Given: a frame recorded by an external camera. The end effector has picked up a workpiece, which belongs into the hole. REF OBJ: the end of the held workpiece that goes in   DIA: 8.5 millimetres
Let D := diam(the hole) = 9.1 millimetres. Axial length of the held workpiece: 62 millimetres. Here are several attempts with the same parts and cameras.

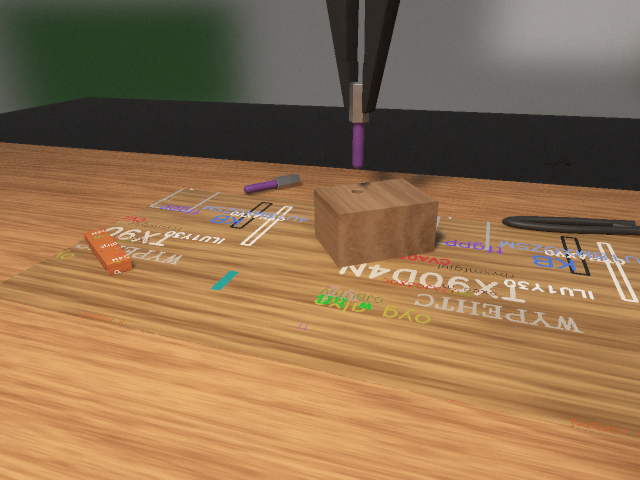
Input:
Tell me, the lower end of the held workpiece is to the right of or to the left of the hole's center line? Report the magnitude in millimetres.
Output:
0.0 mm
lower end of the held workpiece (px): x=357, y=168
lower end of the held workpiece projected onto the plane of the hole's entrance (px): x=357, y=191

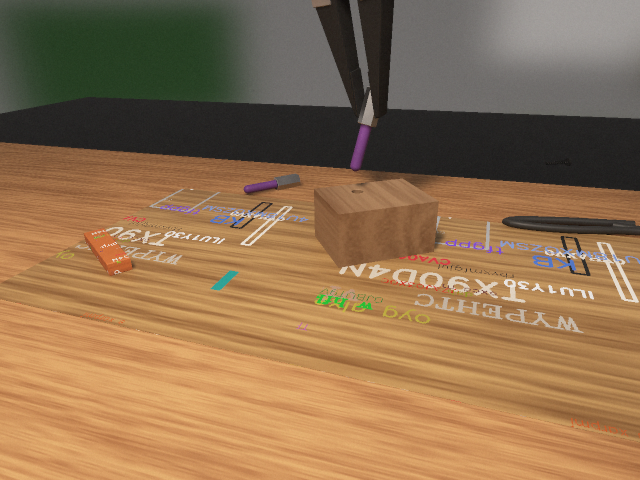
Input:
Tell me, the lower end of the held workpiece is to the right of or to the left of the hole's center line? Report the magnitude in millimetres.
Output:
2.7 mm left
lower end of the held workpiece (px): x=354, y=171
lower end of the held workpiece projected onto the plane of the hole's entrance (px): x=354, y=190

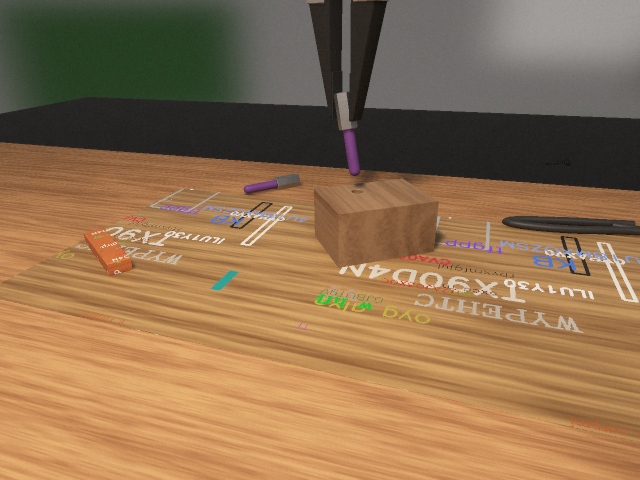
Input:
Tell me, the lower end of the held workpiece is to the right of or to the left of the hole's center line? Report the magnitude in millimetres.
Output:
1.8 mm left
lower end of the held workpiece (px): x=355, y=175
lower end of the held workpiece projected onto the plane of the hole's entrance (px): x=355, y=190

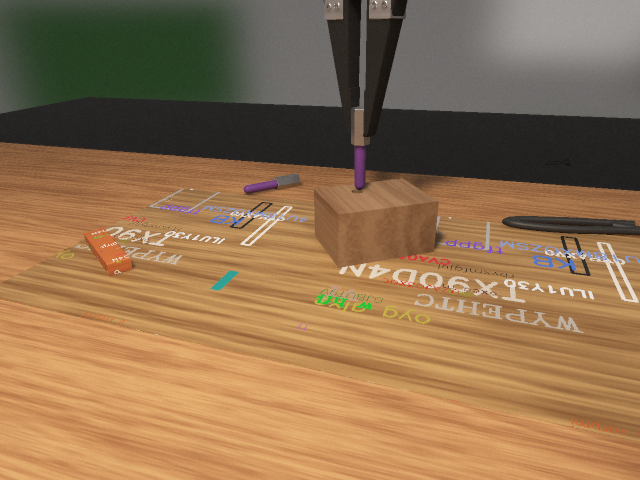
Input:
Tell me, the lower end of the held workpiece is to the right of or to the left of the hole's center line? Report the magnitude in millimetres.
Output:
1.7 mm right
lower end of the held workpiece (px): x=359, y=189
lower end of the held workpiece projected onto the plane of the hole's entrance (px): x=359, y=189

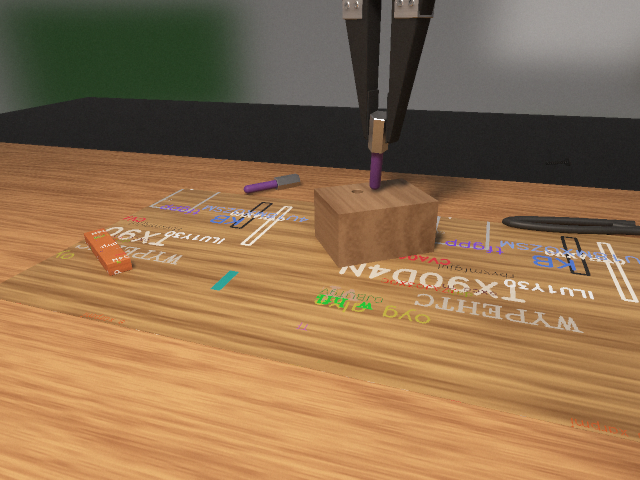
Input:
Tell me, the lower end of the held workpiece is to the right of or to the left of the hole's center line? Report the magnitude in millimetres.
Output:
13.1 mm right
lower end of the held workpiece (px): x=374, y=188
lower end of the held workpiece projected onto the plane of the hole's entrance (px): x=374, y=191

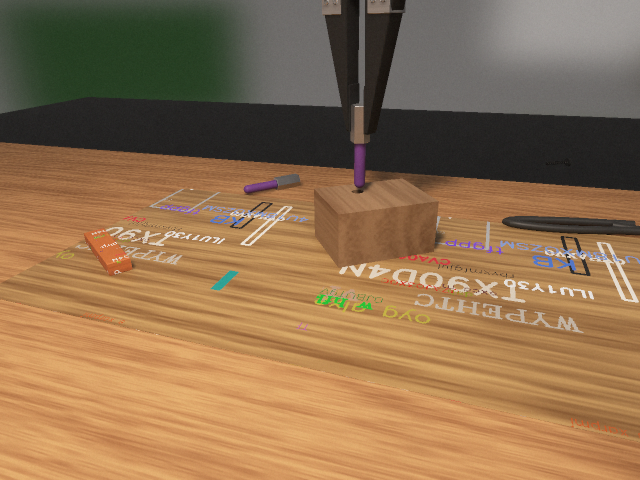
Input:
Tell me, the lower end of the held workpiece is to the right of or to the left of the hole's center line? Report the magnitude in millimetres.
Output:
1.5 mm right
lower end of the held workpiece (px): x=359, y=187
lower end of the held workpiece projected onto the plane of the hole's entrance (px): x=359, y=191
